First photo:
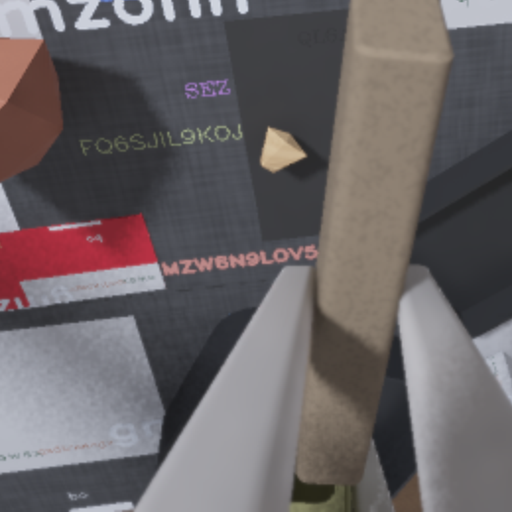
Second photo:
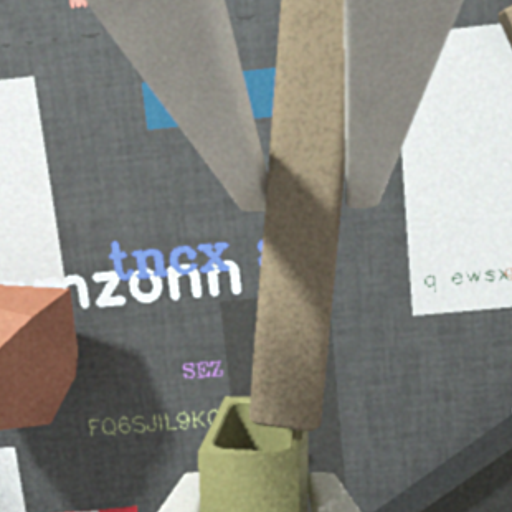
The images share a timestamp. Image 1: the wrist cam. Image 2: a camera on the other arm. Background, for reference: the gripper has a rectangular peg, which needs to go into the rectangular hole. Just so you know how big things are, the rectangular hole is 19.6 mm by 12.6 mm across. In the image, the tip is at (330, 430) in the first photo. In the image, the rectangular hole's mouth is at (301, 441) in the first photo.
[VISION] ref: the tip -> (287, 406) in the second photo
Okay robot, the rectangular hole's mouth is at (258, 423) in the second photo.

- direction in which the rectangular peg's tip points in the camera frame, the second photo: [-0.08, 0.99, 0.15]
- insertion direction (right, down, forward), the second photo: [0.02, 0.99, 0.13]
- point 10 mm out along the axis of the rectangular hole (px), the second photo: (257, 368)
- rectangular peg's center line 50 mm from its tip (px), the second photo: (313, 114)
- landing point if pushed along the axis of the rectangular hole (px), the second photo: (287, 423)
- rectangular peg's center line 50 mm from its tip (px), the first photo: (363, 231)
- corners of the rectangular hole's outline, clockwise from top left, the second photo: (232, 400), (297, 402), (289, 451), (211, 447)
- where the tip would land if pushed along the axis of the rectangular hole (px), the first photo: (330, 440)

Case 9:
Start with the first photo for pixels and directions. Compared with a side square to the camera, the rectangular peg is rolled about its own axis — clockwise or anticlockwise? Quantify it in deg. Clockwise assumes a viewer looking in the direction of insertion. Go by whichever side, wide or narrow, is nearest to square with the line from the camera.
anticlockwise, 9°
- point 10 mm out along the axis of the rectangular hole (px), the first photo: (300, 408)

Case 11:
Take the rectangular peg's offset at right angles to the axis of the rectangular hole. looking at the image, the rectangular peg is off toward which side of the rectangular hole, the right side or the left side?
the right side

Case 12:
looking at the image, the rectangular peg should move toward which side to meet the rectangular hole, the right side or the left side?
the left side
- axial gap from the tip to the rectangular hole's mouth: 3.1 mm

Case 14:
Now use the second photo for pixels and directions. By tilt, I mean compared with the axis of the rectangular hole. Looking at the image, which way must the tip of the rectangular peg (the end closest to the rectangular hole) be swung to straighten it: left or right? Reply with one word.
right

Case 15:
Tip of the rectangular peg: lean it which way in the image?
Right
